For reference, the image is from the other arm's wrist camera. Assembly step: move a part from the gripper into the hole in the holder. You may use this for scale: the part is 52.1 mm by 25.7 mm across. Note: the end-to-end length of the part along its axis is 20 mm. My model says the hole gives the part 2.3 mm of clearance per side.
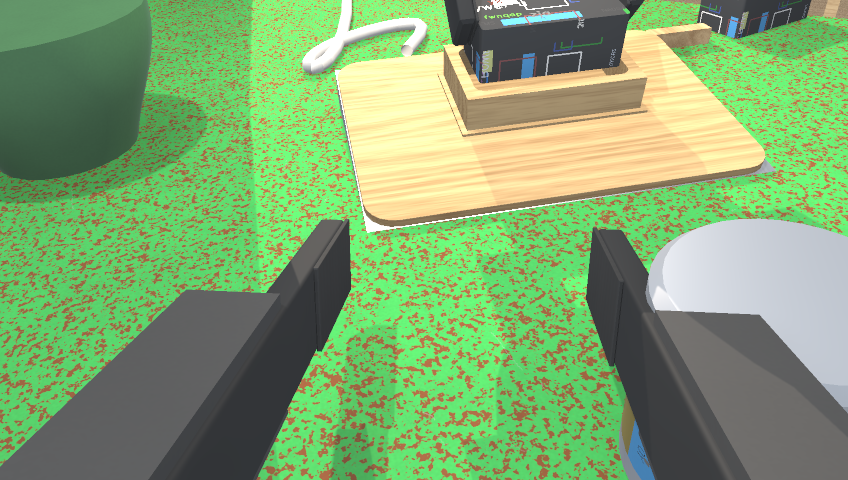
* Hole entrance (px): [541, 60]
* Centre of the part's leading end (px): [539, 57]
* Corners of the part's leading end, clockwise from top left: [462, 48], [593, 32], [620, 66], [479, 83]
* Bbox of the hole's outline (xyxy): [456, 32, 631, 92]
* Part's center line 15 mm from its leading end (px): [544, 18]
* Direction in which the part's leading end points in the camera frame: [0.02, 0.71, 0.70]
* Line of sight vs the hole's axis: 61°
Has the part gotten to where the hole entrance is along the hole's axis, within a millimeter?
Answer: Yes
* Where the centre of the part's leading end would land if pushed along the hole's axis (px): [539, 57]
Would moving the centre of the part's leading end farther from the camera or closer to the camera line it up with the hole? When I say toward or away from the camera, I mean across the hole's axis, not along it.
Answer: Closer
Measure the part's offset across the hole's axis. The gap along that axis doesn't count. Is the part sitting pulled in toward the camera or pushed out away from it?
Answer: Pushed out away from the camera, 2 mm.
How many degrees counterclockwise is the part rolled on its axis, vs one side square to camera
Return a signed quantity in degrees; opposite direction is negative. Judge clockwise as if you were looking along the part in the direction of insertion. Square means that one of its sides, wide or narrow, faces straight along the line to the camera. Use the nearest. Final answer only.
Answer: 21
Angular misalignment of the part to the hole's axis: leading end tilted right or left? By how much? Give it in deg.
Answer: 0°
